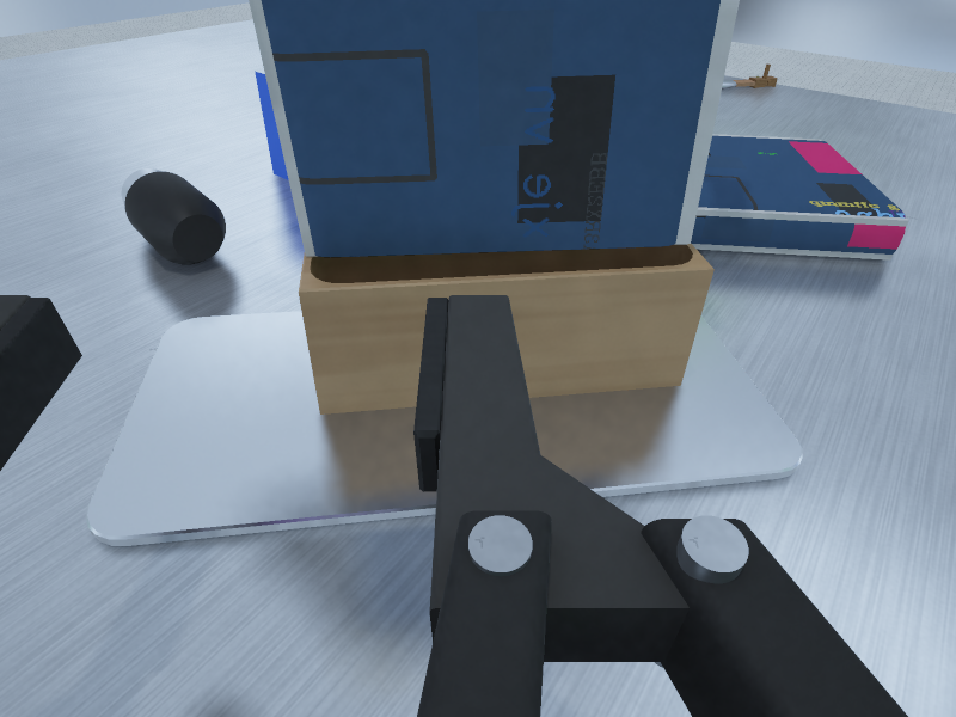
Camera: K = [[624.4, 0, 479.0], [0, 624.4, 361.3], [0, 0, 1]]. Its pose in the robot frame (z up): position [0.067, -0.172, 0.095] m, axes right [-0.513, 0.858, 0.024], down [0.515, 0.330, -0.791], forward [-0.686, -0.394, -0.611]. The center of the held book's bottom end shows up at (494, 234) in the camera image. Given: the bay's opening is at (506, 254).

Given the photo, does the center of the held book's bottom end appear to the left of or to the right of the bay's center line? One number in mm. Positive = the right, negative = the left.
-3
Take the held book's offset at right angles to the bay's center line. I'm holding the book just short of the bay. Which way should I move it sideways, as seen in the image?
Right.
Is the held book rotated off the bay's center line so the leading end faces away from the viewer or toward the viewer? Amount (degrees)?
Away, 1°
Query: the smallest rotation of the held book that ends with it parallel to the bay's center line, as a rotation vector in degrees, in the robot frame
[-2, -2, 0]
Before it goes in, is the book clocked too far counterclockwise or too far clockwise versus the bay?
clockwise
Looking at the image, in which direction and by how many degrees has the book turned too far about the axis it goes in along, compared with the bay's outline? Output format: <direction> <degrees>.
clockwise 7
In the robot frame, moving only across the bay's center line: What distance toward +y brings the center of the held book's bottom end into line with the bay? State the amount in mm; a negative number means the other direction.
4
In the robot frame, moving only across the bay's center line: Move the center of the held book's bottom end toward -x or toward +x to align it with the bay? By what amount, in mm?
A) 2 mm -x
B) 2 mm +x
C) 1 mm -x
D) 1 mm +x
B
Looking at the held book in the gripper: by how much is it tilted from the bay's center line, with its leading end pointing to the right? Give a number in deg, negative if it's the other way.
3
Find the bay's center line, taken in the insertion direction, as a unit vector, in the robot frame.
[0.00, 0.00, -1.00]
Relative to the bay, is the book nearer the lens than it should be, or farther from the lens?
Farther
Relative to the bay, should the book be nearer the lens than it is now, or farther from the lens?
Nearer
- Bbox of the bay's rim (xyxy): [311, 230, 691, 283]
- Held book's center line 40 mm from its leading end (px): (491, 20)
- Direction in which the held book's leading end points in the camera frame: [0.03, 0.79, 0.62]
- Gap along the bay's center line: 2 mm
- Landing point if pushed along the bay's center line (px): (493, 244)
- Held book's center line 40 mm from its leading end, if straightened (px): (503, 20)
